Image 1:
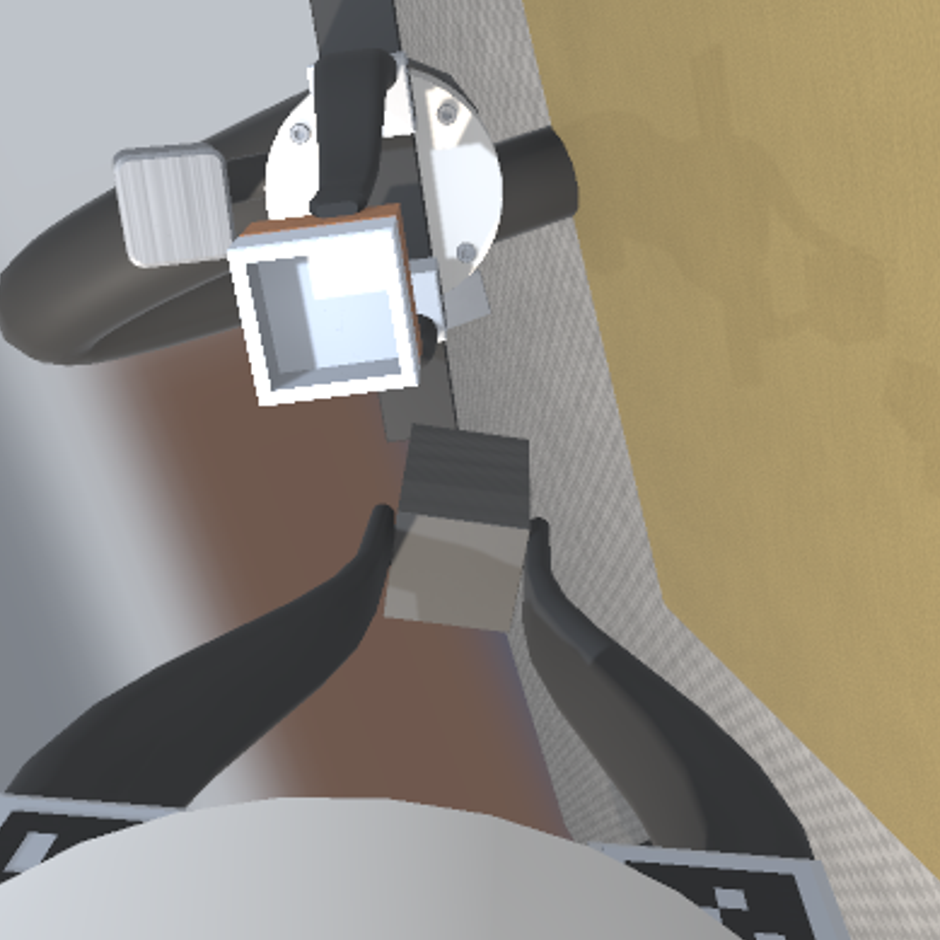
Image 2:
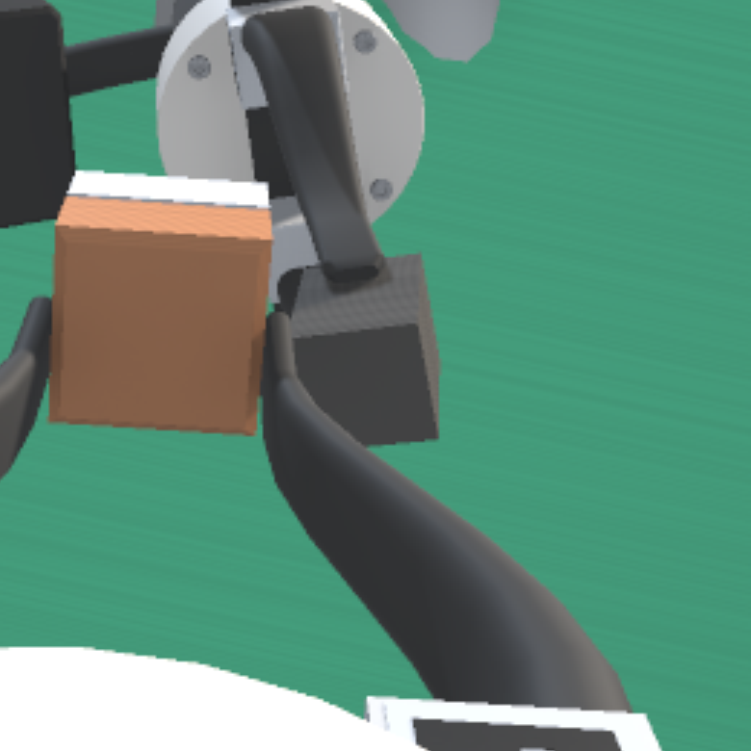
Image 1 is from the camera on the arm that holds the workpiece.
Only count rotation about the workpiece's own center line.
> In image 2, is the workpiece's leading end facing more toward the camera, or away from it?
toward

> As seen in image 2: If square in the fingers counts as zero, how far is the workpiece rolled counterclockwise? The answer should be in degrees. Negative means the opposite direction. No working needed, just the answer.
4.2

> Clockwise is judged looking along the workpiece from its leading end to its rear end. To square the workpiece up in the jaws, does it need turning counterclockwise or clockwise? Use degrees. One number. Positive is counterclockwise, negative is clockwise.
-4.2

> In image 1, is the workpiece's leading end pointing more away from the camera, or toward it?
away
